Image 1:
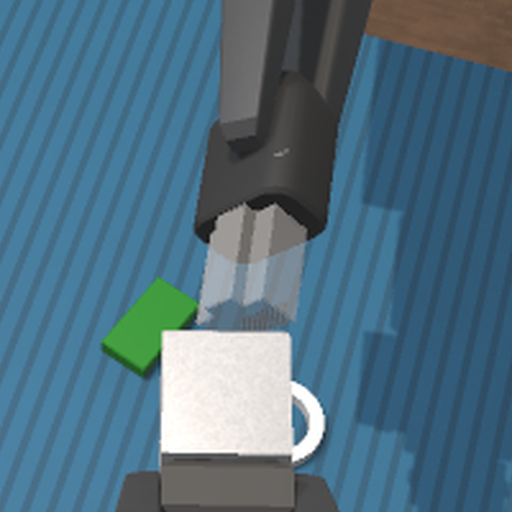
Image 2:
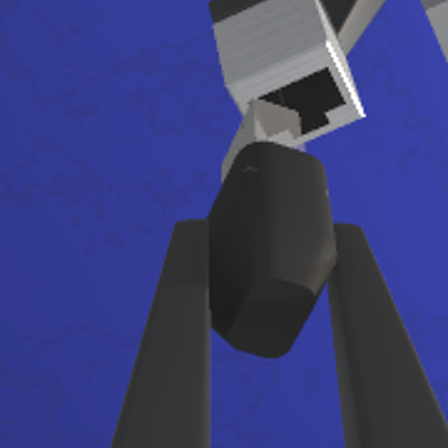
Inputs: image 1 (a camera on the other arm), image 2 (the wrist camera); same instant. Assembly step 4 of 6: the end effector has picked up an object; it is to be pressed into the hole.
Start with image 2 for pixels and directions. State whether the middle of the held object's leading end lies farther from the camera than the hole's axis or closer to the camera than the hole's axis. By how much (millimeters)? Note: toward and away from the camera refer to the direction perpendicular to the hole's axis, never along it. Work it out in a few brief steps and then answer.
Image 2: tip at (259, 137), hole at (297, 103)
Image 1: tip at (245, 323), hole at (221, 359)
Let g be the gap along the axis, d the offset away from image 2's camera, and s the offset to the right in image 2
s ≈ -6.2 mm
In image 2 it looks 3.1 mm out along the axis: 0.61 g + 0.79 d + 0.02 s = 3.1
In image 1 it looks 4.7 mm out along the axis: 0.89 g - 0.06 d + 0.45 s = 4.7
Solving: g = 8.3 mm, d = -2.3 mm
=> closer, 2.3 mm

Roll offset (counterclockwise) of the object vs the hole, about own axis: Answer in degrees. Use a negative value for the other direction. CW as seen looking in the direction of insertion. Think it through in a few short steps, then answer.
Across its tip, its midline runs from (229, 127) to (289, 147)
Matched to the hole, that would run from (246, 112) to (272, 161)
So it's rolled about 44° counterclockwise
=> 44

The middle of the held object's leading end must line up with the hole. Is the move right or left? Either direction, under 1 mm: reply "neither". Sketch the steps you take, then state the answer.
Tip at (259, 137), hole at (297, 103)
Gap along the axis ≈ 8.3 mm
Pushed straight in, it lands at (251, 101)
Its miss has a component of 43.9 px left
Scale that way ≈ 7.04 px/mm
Offset = 43.9 / 7.04 = 6.2 mm
=> right

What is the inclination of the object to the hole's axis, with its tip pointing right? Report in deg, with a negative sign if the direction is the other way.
5

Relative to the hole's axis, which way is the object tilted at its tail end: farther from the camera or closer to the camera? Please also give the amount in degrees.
closer, 7°

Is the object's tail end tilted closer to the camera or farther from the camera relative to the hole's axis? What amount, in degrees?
closer, 7°

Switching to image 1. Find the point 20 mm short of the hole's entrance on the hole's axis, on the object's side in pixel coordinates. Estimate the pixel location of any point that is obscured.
(220, 221)

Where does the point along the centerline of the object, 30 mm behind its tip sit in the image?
(271, 143)

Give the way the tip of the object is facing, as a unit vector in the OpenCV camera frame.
[-0.15, 0.90, -0.41]

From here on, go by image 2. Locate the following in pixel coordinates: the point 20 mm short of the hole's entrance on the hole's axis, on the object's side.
(321, 193)

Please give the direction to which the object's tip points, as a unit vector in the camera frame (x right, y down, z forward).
[0.00, -0.60, 0.80]

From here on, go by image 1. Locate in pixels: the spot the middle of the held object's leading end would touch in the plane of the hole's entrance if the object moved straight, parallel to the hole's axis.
(245, 380)
